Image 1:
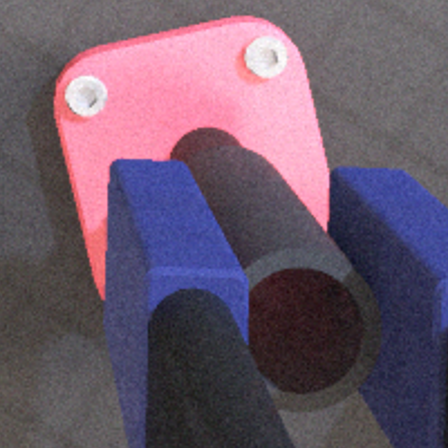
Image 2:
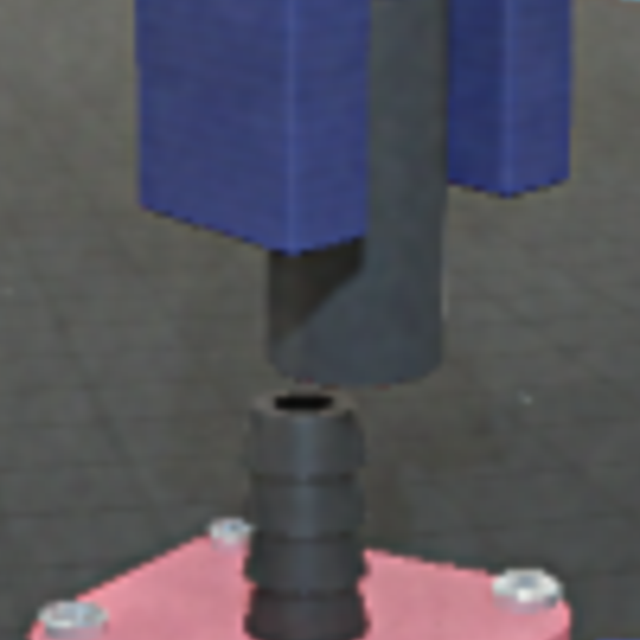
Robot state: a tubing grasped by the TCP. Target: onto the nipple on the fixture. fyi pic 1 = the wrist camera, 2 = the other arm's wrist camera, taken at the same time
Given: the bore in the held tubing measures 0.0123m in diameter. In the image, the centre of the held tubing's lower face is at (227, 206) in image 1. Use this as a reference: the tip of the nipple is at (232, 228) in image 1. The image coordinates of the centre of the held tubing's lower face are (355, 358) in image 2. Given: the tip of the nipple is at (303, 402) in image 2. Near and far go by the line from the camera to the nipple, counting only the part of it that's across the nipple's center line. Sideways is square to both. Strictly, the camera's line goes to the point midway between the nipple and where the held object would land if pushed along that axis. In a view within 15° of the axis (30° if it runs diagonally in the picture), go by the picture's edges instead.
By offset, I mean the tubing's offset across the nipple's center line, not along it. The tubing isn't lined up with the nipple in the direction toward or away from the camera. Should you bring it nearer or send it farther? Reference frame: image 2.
Farther

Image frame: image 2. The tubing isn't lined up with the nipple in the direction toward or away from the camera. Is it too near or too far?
Too near

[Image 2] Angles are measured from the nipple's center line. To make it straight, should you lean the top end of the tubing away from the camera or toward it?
away

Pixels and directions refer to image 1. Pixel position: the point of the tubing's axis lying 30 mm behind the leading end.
(290, 314)

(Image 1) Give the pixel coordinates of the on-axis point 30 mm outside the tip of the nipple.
(281, 355)

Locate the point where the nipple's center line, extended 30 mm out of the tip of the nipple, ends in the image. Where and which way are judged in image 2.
(299, 74)

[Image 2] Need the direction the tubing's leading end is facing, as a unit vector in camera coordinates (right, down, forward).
[0.01, 0.98, 0.18]

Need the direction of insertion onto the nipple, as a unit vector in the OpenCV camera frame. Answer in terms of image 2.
[0.02, 0.99, 0.10]

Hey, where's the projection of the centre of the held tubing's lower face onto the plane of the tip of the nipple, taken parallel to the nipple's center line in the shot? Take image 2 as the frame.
(356, 410)

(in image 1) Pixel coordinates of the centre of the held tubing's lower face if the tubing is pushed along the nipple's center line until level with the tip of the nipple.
(221, 191)

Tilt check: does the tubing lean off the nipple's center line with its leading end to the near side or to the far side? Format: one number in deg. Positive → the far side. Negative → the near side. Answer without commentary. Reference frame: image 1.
+2
